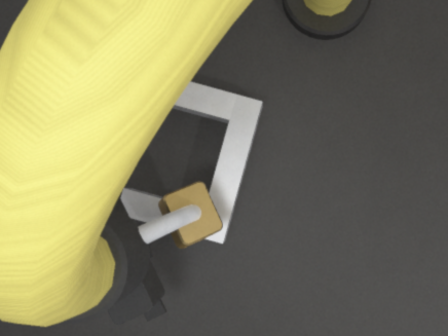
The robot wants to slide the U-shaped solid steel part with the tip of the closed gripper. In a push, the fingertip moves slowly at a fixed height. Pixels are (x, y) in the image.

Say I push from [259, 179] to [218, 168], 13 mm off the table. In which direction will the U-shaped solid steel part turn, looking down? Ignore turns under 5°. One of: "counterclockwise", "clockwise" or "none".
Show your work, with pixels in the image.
In the image, it goes mostly left.
The center of mass is at [203, 161].
The push's line passes through the center of mass.
Pushing left, through the center of mass, slides it with almost no turn.
Answer: none
